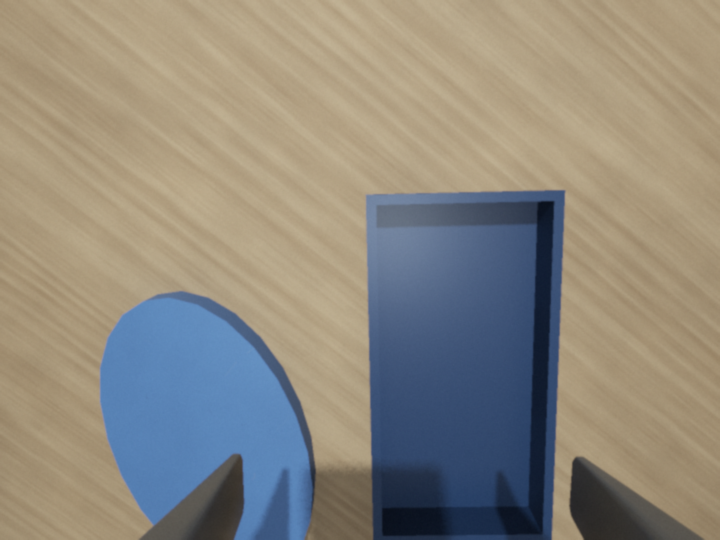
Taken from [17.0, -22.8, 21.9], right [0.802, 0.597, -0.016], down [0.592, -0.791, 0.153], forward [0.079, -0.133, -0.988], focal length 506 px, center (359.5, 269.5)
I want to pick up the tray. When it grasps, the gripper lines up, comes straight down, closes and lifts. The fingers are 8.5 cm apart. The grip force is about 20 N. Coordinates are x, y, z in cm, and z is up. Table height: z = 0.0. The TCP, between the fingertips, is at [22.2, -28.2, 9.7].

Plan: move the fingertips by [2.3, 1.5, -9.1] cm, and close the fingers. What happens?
It's held firmly, and lifts cleanly.
